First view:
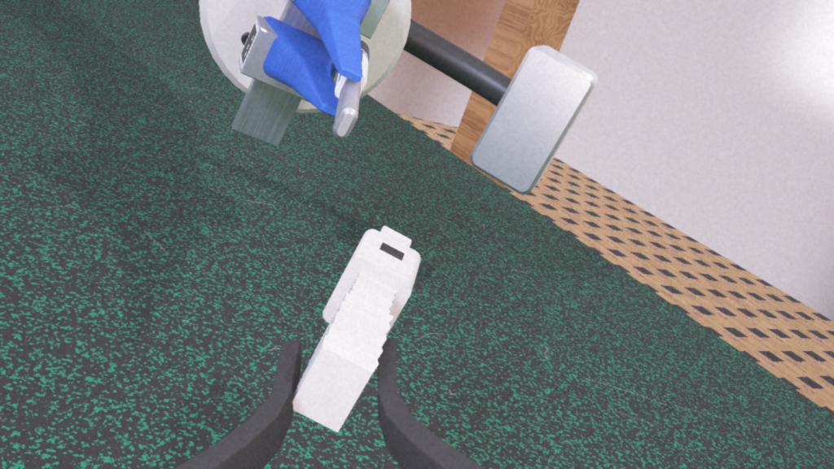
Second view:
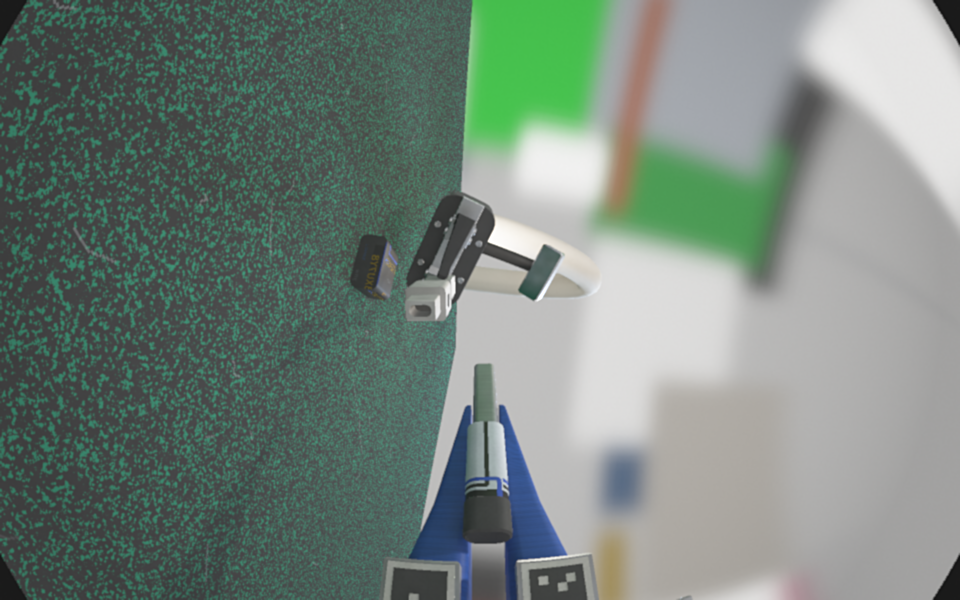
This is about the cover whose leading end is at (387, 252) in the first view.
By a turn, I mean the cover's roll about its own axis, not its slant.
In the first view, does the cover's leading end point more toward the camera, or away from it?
away
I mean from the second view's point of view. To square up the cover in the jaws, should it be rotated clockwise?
yes
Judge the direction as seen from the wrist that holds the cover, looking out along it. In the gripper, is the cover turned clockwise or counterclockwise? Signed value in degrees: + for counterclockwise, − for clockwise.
-27
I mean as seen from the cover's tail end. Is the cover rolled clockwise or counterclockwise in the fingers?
clockwise
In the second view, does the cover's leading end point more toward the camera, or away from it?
toward
